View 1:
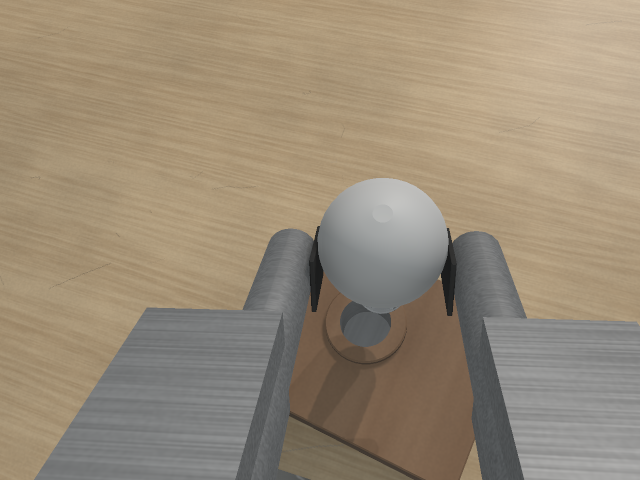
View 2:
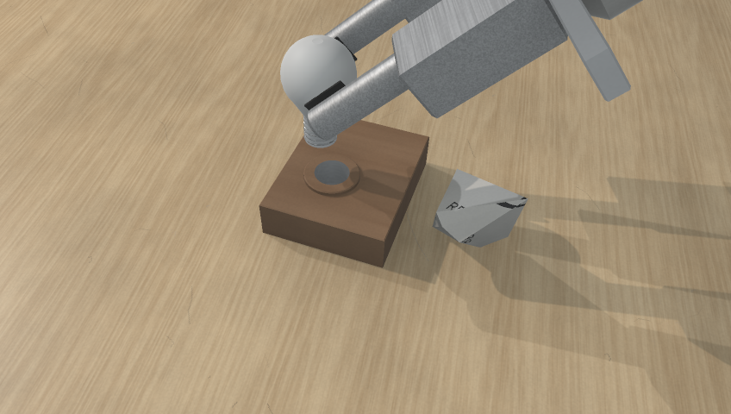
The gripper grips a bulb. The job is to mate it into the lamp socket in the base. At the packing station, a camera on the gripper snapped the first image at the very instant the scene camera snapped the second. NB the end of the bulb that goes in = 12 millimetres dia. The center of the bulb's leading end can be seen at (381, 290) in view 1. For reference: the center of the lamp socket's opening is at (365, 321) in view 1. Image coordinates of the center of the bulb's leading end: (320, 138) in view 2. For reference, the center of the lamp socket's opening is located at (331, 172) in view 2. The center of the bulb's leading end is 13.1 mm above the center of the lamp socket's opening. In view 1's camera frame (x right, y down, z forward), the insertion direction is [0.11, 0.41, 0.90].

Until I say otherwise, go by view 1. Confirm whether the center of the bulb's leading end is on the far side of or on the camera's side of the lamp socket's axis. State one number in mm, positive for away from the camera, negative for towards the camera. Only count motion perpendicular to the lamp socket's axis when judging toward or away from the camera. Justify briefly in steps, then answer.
View 1: leading end at (381, 290), lamp socket at (365, 321)
View 2: leading end at (320, 138), lamp socket at (331, 172)
Let g be the gap along the axis, d the offset away from view 1's camera, and s the offset to the right in view 1
s ≈ 4.6 mm
In view 1 it looks 6.6 mm out along the axis: 0.29 g + 0.96 d - 0.05 s = 6.6
In view 2 it looks 12.2 mm out along the axis: 0.72 g - 0.1 d + 0.69 s = 12.2
Solving: g = 13.0 mm, d = 3.2 mm
Answer: +3.2

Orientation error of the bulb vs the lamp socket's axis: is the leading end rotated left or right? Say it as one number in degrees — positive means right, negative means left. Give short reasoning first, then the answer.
Leading end at (381, 290)
30 mm back along its center line: (382, 235)
If it were straight, that would be at (378, 236)
The difference has a component of 4.0 px right
At about 5.38 px/mm, that's 4.0 / 5.38 = 0.7 mm
Its top leans asin(0.7 / 30) = 1° that way, so its leading end points left
Answer: -1

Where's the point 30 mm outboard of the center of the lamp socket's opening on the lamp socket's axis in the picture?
(359, 279)

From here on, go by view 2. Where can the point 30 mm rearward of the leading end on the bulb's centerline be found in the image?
(318, 65)

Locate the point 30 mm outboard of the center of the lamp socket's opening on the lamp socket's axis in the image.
(331, 107)

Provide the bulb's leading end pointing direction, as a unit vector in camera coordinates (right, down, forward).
[-0.03, 0.69, 0.72]

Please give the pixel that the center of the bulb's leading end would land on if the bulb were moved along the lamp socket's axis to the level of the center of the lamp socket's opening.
(321, 164)

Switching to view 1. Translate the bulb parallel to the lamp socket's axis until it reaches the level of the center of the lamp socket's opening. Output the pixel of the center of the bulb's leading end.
(382, 308)

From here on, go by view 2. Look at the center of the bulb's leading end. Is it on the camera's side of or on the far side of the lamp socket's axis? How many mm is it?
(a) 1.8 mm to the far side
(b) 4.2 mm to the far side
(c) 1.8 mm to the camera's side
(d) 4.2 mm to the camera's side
b

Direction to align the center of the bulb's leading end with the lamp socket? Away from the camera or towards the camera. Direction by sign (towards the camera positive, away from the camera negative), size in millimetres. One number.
+4.2
